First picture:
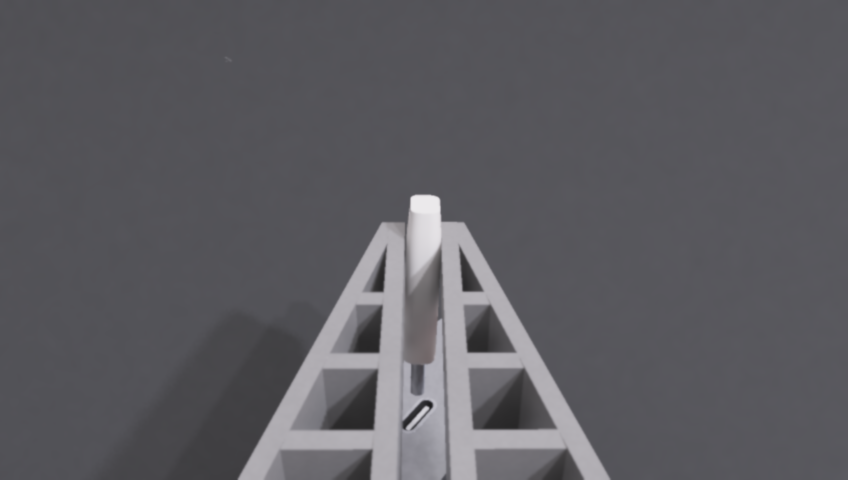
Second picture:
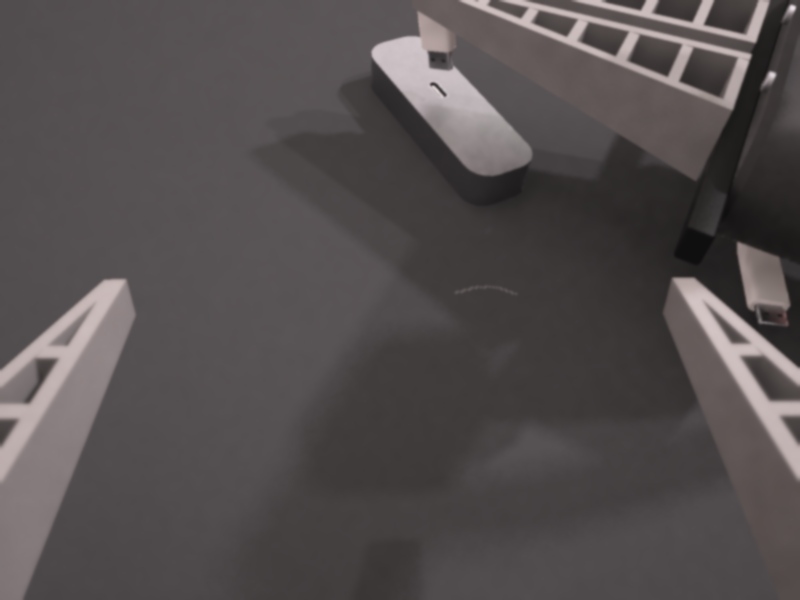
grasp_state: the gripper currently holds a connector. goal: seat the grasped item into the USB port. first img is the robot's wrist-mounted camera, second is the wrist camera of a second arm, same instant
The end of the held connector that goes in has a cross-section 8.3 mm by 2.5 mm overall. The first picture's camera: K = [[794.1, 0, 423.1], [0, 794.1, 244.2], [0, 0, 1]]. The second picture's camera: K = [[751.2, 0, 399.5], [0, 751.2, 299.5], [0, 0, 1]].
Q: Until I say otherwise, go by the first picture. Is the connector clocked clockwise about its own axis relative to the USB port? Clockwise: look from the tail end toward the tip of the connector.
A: no
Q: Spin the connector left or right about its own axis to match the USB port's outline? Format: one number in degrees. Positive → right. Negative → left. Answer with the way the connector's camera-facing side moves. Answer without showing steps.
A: -35
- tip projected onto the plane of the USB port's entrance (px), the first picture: (417, 415)
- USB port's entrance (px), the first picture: (417, 415)
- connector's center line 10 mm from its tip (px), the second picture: (438, 38)
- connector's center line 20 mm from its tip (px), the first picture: (421, 282)
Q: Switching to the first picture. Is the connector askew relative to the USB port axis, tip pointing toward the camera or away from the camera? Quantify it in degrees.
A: toward, 14°
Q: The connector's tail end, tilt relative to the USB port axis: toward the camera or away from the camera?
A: away
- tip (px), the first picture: (417, 384)
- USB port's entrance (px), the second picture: (438, 89)
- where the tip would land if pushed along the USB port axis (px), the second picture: (438, 89)
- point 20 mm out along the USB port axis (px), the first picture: (416, 335)
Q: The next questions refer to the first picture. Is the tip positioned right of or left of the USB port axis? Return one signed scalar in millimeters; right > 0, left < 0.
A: 0.0
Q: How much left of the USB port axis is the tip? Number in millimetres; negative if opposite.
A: 0.0
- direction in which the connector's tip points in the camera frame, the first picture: [-0.04, 0.93, 0.38]
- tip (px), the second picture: (440, 68)
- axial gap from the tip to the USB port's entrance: 8.2 mm
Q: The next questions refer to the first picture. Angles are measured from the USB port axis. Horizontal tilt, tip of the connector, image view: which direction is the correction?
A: Right
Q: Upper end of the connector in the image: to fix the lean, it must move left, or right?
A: left
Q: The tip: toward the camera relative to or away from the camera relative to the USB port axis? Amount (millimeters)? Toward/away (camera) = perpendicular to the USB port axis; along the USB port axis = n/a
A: 0.0 mm
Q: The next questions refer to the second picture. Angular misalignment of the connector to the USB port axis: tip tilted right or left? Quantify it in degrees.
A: right, 12°
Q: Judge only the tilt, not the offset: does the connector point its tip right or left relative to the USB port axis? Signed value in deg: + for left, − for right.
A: -12
